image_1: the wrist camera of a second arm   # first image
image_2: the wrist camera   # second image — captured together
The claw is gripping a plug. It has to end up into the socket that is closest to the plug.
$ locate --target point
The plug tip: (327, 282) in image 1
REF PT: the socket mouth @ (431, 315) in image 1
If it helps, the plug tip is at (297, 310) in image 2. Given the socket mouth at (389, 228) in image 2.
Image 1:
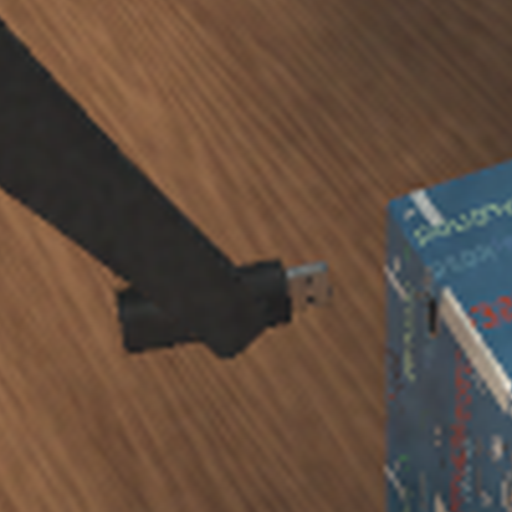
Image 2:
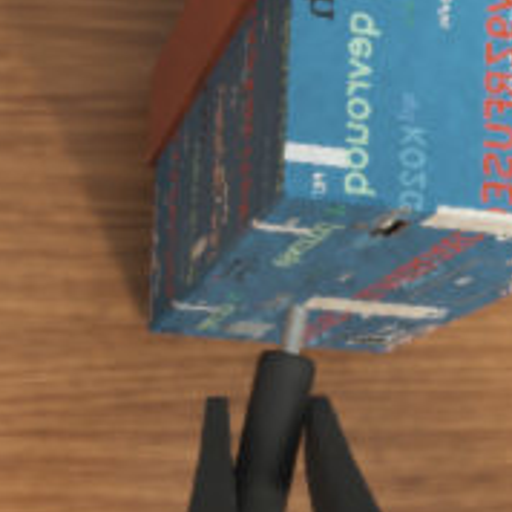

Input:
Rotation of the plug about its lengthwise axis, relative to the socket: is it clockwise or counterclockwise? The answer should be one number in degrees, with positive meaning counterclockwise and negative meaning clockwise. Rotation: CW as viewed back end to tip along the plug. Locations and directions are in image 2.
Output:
+12

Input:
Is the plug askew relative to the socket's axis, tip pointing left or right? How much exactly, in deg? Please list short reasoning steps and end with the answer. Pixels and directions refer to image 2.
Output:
Tip at (297, 310)
20 mm back along its center line: (266, 456)
If it were straight, that would be at (291, 460)
The difference has a component of 25.1 px left
At about 7.62 px/mm, that's 25.1 / 7.62 = 3.3 mm
Its back end leans asin(3.3 / 20) = 9° that way, so its tip points right
=> Right, 9°

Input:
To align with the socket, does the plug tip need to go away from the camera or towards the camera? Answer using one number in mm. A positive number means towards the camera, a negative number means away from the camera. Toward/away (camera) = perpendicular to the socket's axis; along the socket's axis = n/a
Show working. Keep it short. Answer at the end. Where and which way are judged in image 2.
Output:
Image 2: tip at (297, 310), socket at (389, 228)
Image 1: tip at (327, 282), socket at (431, 315)
Let g be the gap along the axis, d the offset away from image 2's camera, and s the offset to the right in image 2
s ≈ -11.8 mm
In image 2 it looks 10.9 mm out along the axis: 0.96 g + 0.27 d + 0.01 s = 10.9
In image 1 it looks -10.7 mm across the axis (down is positive): 0.83 d + 0.55 s = -10.7
Solving: g = 12.9 mm, d = -5.1 mm
=> -5.1

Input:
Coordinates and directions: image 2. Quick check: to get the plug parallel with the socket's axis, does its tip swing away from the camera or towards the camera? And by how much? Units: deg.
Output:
Towards, 3°
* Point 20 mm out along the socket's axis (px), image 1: (319, 354)
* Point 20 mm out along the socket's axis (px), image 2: (384, 373)
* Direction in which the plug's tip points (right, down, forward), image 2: [0.22, -0.97, 0.14]
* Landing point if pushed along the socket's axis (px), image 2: (301, 216)
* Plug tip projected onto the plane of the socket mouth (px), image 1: (397, 258)
